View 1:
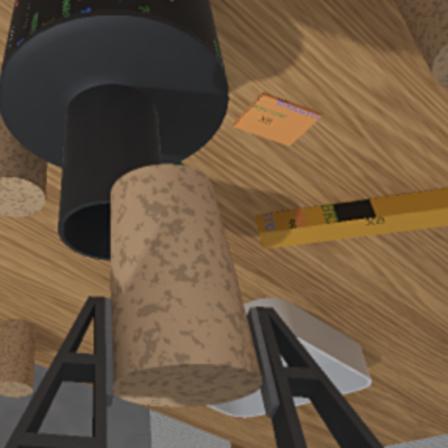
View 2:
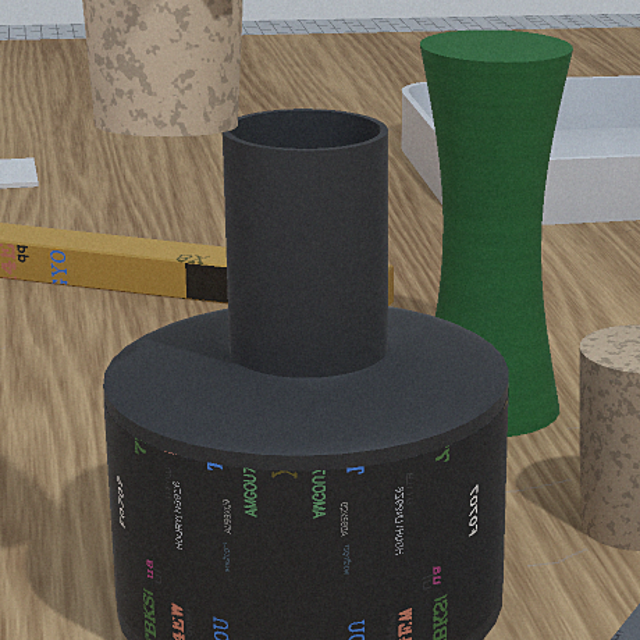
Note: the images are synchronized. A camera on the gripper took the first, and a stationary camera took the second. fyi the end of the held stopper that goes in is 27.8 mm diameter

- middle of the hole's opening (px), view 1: [112, 232]
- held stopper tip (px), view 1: [161, 192]
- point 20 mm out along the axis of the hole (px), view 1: [112, 300]
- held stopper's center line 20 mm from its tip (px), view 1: [171, 269]
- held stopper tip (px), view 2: [166, 124]
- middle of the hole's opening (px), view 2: [305, 128]
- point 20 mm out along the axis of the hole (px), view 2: [303, 24]
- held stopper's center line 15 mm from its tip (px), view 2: [164, 41]
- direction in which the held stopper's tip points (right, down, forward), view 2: [-0.04, 0.96, 0.27]
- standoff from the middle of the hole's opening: 4.1 mm
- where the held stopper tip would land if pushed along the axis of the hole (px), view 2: [167, 146]
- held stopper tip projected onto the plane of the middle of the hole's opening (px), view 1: [160, 179]

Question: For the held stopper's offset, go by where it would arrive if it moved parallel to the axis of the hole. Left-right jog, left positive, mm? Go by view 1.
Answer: 13.4 mm

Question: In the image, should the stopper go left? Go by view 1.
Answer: Yes

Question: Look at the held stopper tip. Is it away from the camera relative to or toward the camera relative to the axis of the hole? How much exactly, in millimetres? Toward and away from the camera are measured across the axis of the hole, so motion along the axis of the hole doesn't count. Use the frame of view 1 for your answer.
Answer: 24.5 mm toward

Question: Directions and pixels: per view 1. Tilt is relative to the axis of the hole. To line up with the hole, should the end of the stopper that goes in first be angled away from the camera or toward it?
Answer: away

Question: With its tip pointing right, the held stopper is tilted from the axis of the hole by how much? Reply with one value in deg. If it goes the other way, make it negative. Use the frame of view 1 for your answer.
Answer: -2.3

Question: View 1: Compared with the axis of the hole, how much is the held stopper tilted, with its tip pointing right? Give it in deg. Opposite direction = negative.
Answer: -2.3

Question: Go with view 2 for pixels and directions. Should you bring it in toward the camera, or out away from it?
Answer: Out away from it

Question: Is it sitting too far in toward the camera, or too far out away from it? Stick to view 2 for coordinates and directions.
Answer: Too far in toward the camera
